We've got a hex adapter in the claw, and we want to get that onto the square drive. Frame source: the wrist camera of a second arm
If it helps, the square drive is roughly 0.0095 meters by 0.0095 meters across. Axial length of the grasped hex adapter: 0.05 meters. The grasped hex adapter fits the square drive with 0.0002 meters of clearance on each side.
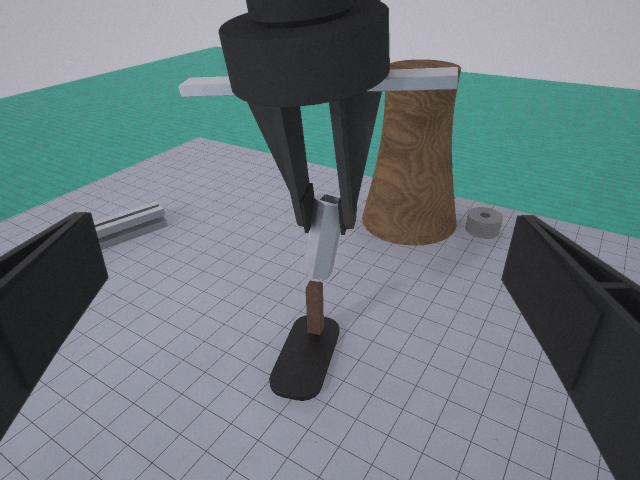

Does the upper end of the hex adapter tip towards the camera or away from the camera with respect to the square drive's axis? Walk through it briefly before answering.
Bottom at [317, 271]
30 mm back along its center line: [325, 229]
If it were straight, that would be at [316, 230]
The difference has a component of 1.5 px away from the camera
At about 0.89 px/mm, that's 1.5 / 0.89 = 1.7 mm
Its upper end leans asin(1.7 / 30) = 3° that way, so its bottom points towards the camera
Answer: away

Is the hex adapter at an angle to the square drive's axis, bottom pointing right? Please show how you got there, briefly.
Bottom at [317, 271]
30 mm back along its center line: [325, 229]
If it were straight, that would be at [316, 230]
The difference has a component of 9.0 px right
At about 1.7 px/mm, that's 9.0 / 1.7 = 5.3 mm
Its upper end leans asin(5.3 / 30) = 10° that way, so its bottom points left
Answer: no

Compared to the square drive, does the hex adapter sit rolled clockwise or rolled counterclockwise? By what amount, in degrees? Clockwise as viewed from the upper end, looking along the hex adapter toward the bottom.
5° clockwise

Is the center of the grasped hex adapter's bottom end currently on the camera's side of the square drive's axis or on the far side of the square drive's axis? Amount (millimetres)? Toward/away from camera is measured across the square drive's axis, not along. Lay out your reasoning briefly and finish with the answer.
Bottom at [317, 271], square drive at [314, 283]
Gap along the axis ≈ 13.5 mm
Pushed straight on, it lands at [318, 288]
Its miss has a component of 5.1 px towards the camera
Scale that way ≈ 0.97 px/mm
Offset = 5.1 / 0.97 = 5.3 mm
Answer: 5.3 mm to the camera's side
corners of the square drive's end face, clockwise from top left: [310, 279], [321, 281], [318, 288], [306, 286]
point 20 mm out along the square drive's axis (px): [313, 258]
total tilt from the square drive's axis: 11°
